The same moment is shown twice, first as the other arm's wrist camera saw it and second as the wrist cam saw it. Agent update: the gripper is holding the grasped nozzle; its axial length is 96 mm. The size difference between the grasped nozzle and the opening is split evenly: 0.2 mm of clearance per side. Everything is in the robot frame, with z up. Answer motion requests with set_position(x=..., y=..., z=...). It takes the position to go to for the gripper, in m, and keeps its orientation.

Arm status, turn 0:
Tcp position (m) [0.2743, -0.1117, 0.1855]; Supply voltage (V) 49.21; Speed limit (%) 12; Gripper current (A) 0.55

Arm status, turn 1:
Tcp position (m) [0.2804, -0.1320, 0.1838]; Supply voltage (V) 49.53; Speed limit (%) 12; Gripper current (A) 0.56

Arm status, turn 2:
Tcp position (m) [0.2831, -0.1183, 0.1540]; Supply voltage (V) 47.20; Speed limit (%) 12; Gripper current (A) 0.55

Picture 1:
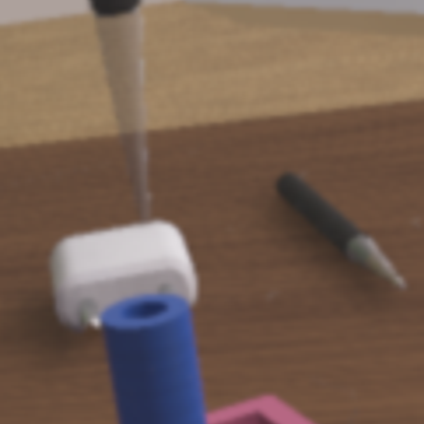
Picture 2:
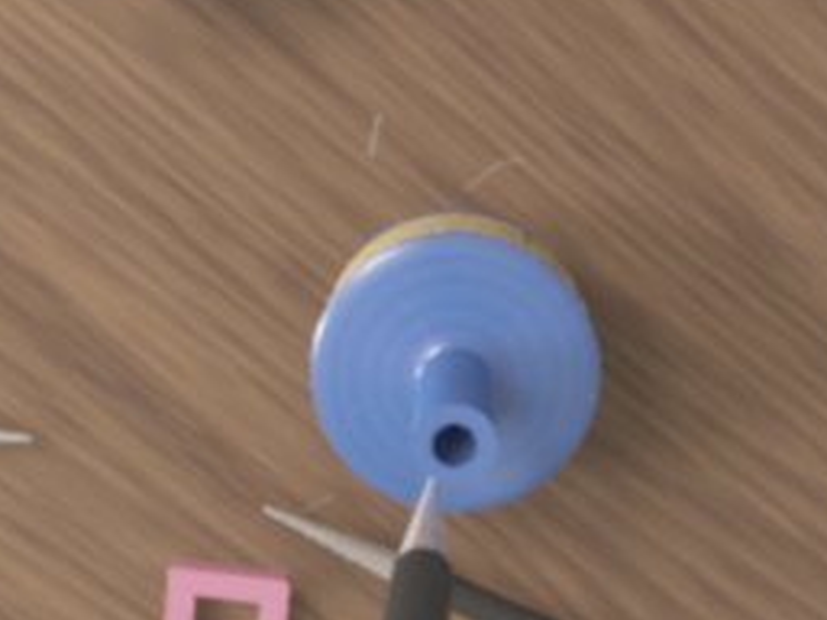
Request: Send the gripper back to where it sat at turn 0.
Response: set_position(x=0.2743, y=-0.1117, z=0.1855)

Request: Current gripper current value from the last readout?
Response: 0.55 A
